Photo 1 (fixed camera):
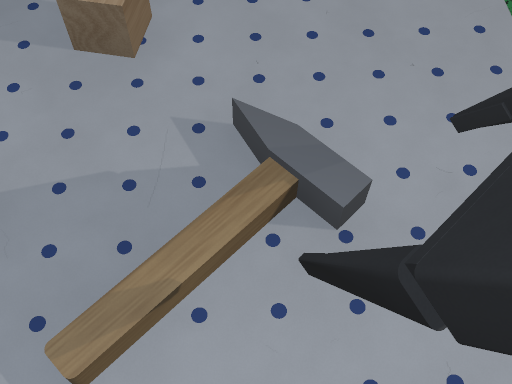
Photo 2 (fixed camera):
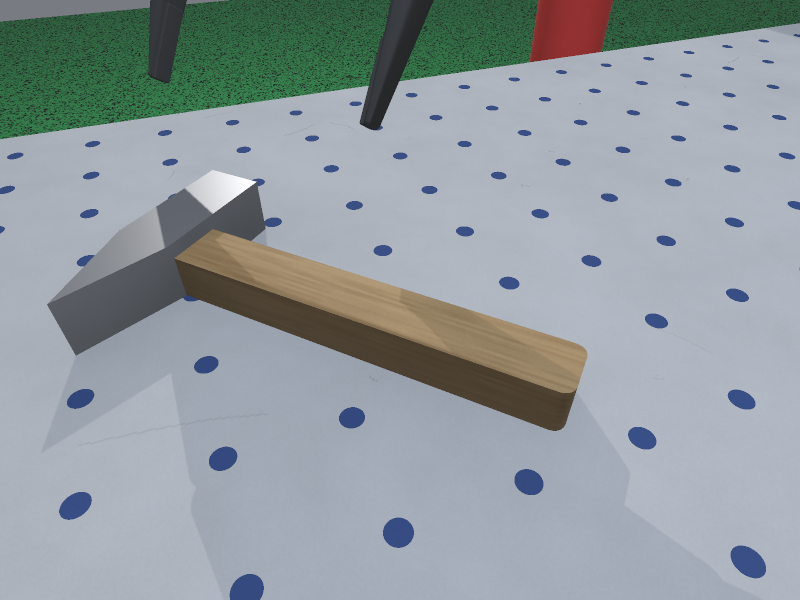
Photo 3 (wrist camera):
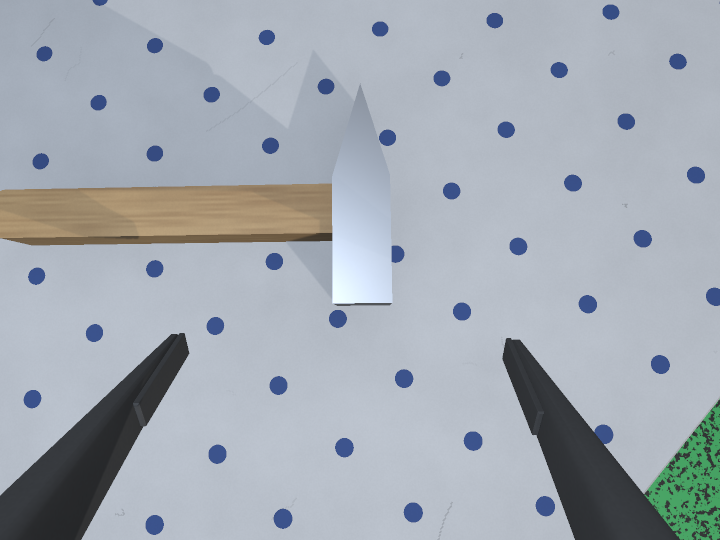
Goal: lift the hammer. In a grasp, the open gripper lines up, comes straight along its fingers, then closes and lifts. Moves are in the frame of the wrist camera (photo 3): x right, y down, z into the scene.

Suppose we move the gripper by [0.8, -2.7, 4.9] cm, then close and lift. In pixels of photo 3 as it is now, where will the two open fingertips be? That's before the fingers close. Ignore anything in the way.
[246, 265] and [484, 267]

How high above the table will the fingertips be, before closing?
0.8 cm

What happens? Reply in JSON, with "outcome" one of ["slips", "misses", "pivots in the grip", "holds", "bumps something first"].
{"outcome": "holds"}
